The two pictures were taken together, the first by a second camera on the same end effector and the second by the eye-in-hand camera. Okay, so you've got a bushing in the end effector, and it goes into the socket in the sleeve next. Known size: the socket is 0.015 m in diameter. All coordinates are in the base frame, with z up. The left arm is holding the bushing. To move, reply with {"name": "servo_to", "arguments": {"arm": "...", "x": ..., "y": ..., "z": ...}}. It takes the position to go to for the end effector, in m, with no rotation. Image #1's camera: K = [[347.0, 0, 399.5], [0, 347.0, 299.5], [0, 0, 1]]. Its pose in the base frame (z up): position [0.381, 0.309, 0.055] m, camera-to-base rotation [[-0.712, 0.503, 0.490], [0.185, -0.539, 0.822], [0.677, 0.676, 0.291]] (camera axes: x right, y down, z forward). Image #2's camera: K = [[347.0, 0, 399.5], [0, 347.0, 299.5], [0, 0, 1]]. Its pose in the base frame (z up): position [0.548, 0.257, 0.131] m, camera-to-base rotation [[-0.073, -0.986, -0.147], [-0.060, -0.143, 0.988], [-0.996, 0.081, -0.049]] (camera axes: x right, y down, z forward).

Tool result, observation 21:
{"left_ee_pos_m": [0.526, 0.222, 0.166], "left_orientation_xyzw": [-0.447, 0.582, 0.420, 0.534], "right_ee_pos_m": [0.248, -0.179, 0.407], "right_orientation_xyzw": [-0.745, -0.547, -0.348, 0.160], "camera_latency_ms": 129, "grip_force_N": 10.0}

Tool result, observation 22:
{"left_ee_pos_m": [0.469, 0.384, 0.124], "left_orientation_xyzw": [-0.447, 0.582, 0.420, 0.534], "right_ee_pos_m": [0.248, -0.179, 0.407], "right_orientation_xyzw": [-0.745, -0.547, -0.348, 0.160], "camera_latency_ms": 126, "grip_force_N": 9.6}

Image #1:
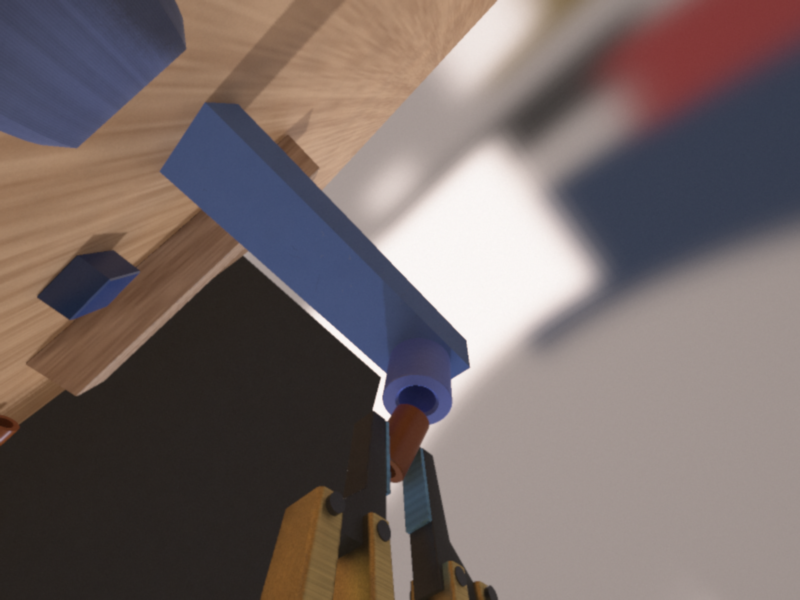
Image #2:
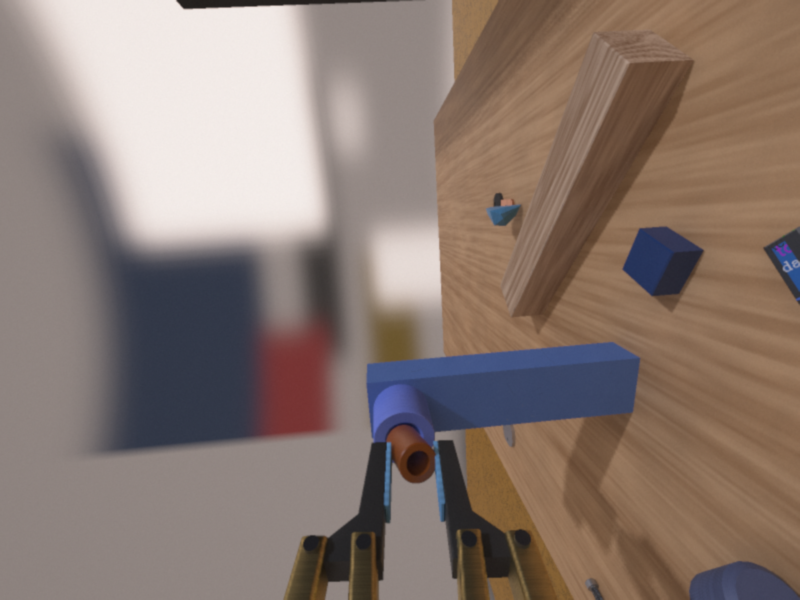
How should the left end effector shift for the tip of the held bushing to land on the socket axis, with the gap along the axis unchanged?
{"name": "servo_to", "arguments": {"arm": "left", "x": 0.466, "y": 0.384, "z": 0.123}}

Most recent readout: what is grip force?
9.6 N

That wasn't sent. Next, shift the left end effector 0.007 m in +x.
{"name": "servo_to", "arguments": {"arm": "left", "x": 0.476, "y": 0.384, "z": 0.124}}

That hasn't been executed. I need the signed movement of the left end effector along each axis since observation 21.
[-0.057, 0.162, -0.042]

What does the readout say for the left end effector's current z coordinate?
0.124
